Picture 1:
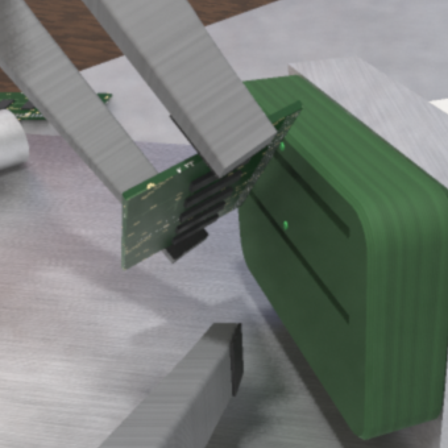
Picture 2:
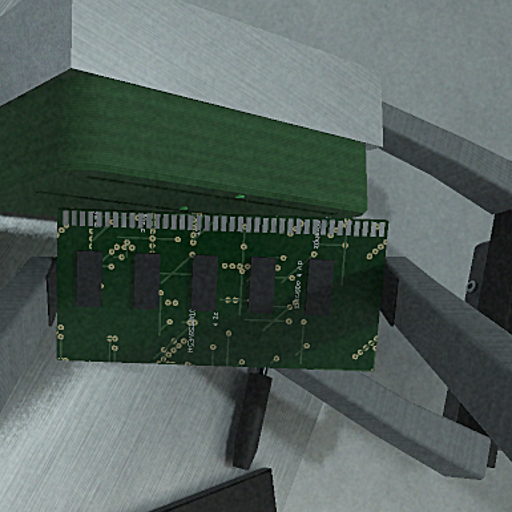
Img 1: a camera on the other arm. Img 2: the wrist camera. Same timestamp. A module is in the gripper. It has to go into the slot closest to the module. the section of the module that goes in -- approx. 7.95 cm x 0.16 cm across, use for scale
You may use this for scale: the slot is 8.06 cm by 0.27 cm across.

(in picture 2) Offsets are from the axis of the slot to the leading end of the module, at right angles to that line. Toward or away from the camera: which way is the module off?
Toward the camera
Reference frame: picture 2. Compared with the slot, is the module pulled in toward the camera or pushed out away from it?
Pulled in
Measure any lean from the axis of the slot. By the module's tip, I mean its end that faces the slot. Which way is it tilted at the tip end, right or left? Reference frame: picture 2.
right
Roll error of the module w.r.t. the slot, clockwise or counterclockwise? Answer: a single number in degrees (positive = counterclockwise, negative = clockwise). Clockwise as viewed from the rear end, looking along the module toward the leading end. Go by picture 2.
38
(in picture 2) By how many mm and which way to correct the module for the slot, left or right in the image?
1.1 mm right
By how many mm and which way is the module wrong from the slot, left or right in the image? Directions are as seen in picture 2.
1.1 mm left
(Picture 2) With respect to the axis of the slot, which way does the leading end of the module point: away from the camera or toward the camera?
Toward
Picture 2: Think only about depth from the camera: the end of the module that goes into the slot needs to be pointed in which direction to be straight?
Away from the camera
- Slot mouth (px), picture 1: [283, 162]
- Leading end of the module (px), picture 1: [265, 162]
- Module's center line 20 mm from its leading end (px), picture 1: [193, 202]
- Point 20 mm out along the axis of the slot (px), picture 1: [201, 175]
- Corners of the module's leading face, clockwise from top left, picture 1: [298, 102], [302, 109], [243, 203], [240, 198]
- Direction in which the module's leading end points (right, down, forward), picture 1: [0.81, -0.51, 0.29]
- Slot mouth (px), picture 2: [227, 198]
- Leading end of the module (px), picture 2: [223, 214]
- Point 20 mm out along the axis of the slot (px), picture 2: [228, 280]
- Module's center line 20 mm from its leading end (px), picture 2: [218, 294]
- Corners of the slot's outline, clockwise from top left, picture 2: [85, 178], [92, 176], [337, 213], [329, 214]
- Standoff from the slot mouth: 4.0 mm
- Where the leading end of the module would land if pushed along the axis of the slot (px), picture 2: [222, 197]
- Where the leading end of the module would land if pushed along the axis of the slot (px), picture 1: [281, 160]
